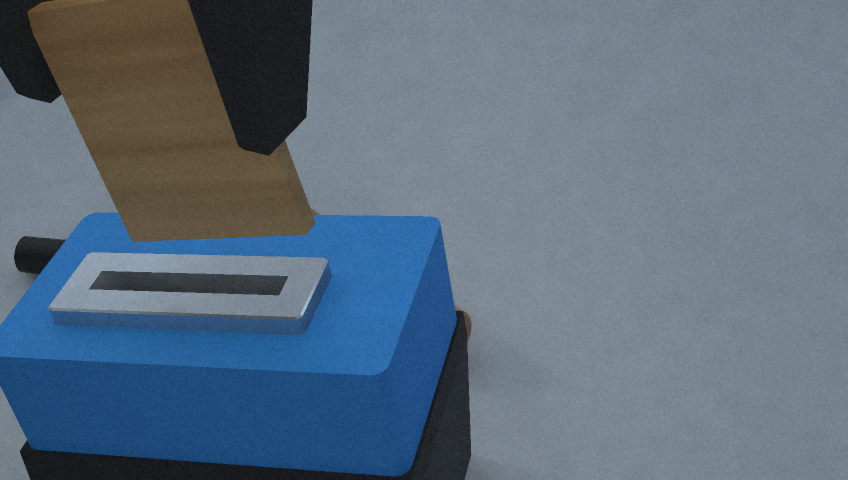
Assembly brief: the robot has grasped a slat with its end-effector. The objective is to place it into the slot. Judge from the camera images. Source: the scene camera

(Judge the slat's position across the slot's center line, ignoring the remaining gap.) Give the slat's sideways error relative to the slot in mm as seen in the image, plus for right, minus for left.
+9.3 mm
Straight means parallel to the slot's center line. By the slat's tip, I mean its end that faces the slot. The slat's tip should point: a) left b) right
a
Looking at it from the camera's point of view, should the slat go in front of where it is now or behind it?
behind
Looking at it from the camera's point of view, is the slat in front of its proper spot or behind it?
front
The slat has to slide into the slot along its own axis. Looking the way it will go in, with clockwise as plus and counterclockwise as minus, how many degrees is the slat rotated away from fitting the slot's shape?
+6°
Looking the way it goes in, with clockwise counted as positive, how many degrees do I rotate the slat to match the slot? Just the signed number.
-6
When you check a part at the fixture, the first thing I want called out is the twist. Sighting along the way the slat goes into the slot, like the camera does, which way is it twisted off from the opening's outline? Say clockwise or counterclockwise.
clockwise
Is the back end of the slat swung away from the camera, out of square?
Yes
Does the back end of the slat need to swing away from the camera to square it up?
No
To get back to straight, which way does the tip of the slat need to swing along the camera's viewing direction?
Away from the camera
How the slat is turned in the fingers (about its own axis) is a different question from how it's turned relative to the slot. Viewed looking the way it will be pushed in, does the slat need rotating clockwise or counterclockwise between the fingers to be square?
clockwise
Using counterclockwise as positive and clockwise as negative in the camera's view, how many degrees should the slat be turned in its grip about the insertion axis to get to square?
-8°
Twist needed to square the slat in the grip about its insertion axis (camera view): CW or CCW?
CW
